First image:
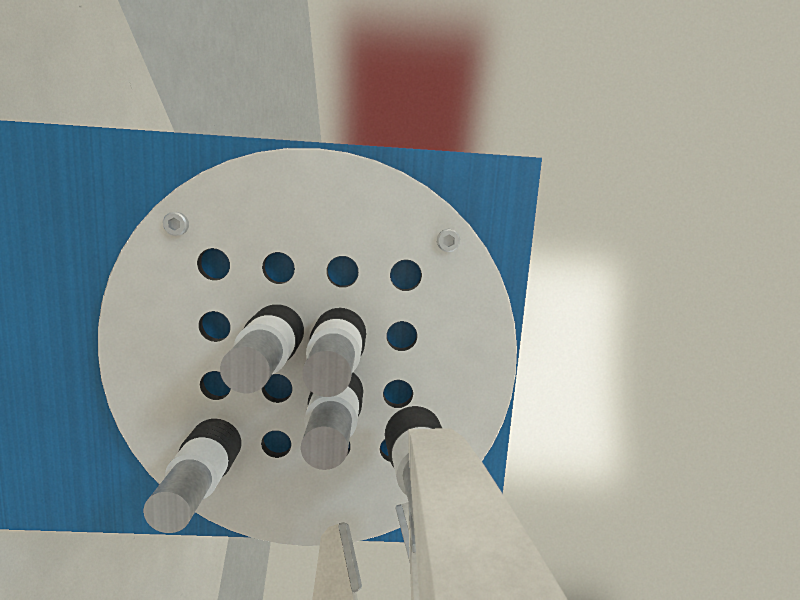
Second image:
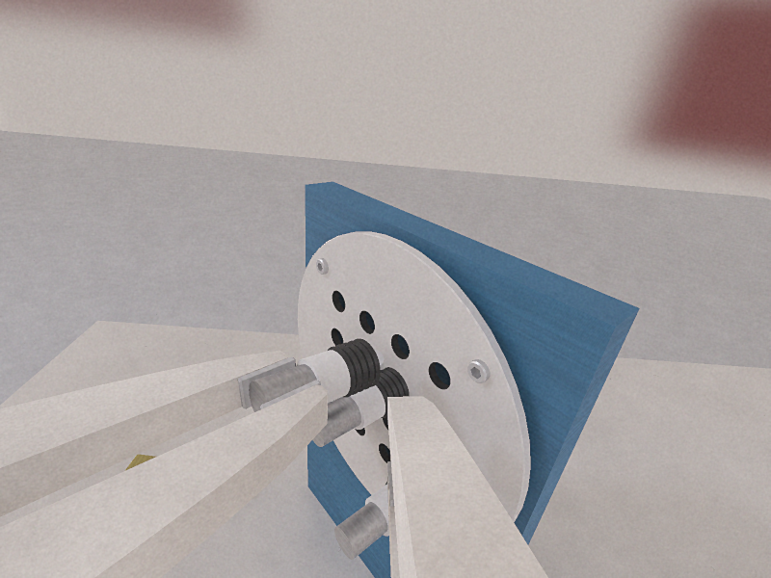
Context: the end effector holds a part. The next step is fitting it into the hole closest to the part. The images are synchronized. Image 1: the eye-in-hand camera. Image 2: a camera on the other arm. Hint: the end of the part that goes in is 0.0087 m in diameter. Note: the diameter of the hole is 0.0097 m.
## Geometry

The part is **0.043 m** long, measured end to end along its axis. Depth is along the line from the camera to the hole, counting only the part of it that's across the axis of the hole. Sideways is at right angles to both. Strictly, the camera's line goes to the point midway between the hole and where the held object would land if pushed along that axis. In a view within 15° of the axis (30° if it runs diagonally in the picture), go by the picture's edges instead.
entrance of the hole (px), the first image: (398,394)
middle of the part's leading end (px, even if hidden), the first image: (409,421)
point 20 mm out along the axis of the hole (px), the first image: (400,422)
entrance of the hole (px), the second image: (400,346)
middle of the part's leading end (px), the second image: (379,357)
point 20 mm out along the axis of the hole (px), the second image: (356,367)
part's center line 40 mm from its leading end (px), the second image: (268,398)
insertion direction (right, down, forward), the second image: [0.76, -0.26, 0.60]
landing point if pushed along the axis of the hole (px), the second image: (407,344)
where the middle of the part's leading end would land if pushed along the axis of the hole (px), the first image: (407,403)
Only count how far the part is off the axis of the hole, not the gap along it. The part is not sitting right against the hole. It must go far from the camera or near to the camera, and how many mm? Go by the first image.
Near to the camera, by 3.7 mm.
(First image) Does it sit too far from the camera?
Yes.
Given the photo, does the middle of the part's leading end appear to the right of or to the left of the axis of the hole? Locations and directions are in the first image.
right
